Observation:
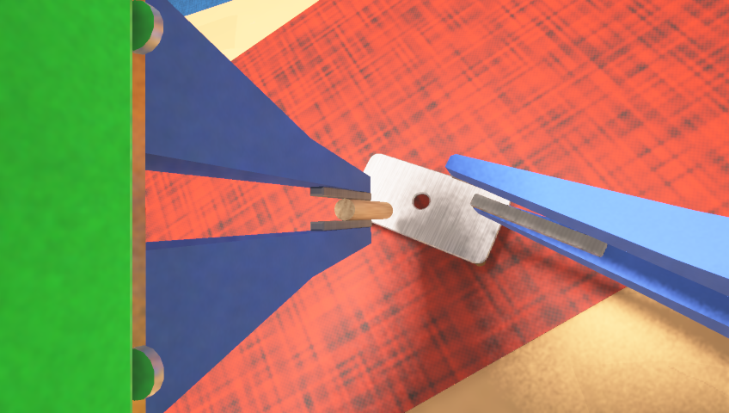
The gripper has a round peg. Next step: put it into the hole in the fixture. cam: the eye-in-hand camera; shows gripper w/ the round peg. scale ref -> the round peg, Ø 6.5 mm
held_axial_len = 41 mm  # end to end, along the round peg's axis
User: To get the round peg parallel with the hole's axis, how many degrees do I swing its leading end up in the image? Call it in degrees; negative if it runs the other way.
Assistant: -20
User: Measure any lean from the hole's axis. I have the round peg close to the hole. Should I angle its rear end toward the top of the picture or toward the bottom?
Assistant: Top
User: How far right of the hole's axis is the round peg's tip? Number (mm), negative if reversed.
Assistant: -10.4
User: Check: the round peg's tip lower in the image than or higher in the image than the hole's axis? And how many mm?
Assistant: lower, 10.0 mm
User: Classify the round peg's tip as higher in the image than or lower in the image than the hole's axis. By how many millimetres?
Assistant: lower, 10.0 mm
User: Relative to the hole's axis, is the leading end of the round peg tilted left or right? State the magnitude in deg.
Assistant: right, 2°
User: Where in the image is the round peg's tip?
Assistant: (384, 210)
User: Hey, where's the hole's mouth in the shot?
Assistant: (421, 200)
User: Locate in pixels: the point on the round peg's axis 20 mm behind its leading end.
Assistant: (367, 210)
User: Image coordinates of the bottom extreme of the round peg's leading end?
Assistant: (385, 219)
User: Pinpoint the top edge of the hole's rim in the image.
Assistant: (420, 193)
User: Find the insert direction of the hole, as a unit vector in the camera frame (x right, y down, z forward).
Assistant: [0.32, 0.35, 0.88]
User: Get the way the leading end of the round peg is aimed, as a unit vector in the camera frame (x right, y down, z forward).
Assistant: [0.33, 0.02, 0.94]
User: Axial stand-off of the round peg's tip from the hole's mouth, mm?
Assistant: 18.9 mm
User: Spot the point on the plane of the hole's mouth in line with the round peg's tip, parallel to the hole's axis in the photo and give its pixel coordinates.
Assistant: (397, 226)
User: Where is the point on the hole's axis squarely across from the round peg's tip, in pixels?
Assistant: (410, 182)
